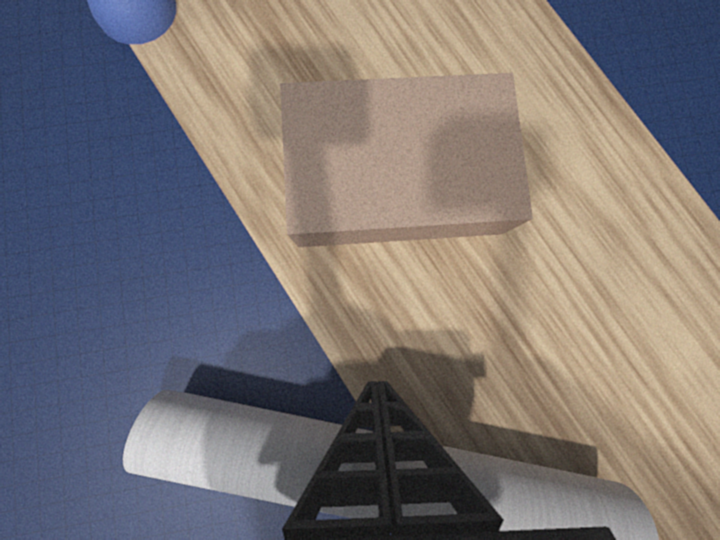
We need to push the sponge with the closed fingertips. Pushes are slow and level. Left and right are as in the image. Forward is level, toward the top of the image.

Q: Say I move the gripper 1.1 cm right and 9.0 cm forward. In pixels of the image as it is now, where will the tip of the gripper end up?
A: (400, 175)

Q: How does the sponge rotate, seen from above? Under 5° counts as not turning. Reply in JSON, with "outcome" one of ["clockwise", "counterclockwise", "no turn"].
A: {"outcome": "no turn"}

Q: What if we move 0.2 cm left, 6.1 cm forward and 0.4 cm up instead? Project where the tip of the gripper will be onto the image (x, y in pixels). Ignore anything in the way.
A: (371, 237)

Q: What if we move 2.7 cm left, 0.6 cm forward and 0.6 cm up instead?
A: (307, 377)

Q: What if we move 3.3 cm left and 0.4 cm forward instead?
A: (296, 380)

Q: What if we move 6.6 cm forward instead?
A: (376, 229)

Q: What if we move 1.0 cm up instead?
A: (380, 395)

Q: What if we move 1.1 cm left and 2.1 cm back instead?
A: (350, 445)
